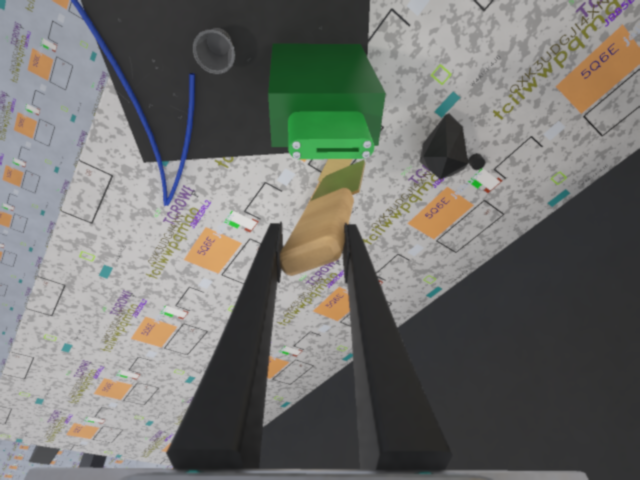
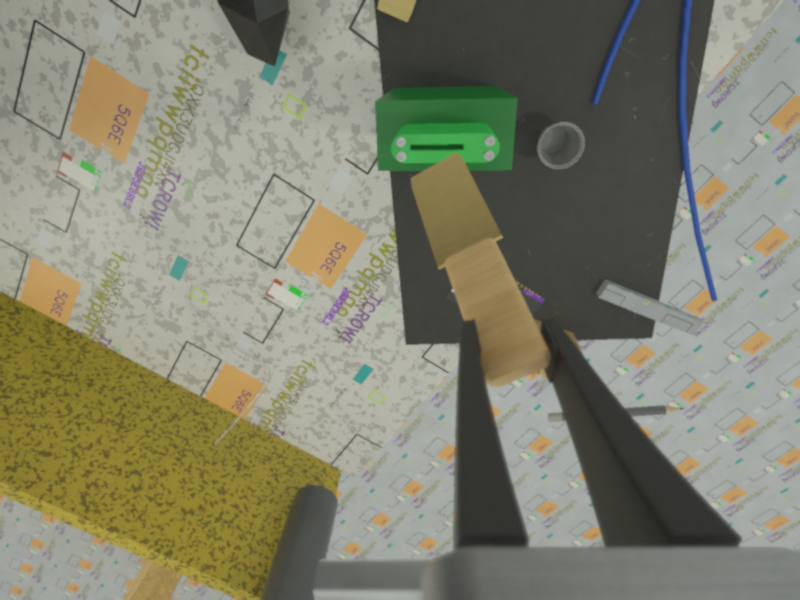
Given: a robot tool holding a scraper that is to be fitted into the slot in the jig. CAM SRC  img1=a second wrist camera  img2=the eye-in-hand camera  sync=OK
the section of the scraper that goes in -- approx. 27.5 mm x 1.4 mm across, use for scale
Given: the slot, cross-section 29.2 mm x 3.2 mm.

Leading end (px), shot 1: (345, 167)
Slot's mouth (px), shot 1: (338, 150)
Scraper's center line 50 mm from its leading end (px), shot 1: (335, 190)
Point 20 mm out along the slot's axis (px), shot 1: (341, 165)
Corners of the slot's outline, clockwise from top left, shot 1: (316, 148), (359, 147), (359, 151), (316, 152)
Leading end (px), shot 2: (433, 165)
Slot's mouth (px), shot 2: (436, 147)
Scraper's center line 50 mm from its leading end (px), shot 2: (458, 225)
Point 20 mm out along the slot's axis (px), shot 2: (436, 154)
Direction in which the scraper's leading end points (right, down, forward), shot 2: [-0.15, -0.69, 0.70]
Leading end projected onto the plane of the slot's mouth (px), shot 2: (434, 154)
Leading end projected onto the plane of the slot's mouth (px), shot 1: (339, 144)

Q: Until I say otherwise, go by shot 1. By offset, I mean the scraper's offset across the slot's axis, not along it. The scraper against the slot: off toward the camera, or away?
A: toward the camera

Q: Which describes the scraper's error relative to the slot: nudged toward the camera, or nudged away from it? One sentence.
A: It's nudged toward the camera.

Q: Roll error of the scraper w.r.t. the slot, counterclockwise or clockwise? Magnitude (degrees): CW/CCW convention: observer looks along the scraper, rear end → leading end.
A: Counterclockwise, 27°

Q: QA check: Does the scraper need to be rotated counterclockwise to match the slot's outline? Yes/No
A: No

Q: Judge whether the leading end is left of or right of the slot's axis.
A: Right

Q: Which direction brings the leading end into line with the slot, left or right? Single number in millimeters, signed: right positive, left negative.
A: -2.0

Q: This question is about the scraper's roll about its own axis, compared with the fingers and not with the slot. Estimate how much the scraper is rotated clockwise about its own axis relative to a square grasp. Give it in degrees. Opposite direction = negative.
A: -26

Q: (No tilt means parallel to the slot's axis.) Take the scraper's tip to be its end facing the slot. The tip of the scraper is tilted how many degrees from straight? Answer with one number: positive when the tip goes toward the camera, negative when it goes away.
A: -20°

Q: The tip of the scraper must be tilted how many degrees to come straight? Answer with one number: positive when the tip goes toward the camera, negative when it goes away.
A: +20°

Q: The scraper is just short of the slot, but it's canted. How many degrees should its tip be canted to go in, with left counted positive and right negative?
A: +8°

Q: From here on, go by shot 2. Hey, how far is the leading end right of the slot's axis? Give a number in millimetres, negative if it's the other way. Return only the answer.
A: -1.0
